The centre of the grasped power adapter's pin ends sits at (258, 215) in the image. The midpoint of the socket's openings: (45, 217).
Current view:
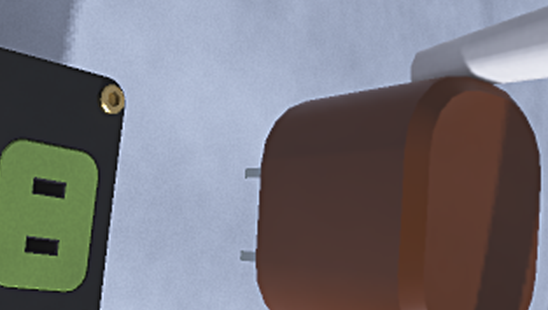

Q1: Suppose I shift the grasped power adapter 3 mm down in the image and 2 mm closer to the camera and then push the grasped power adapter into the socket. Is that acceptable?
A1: No. Tilt the grasped power adapter's tail end 13 degrees farther from the camera, pivoting on its tip. Roll it 4 degrees clockwise, as seen from its tail end. Then make that move, and push it straight in.
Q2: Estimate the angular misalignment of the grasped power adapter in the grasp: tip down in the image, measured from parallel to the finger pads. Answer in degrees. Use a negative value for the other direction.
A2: -1
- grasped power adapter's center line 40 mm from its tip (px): (448, 219)
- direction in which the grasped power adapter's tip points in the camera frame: [-0.47, -0.03, 0.88]
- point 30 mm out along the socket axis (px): (128, 222)
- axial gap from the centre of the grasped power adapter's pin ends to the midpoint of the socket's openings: 61 mm
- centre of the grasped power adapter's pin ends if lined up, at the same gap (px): (248, 231)
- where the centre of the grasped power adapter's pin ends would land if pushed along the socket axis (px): (54, 205)
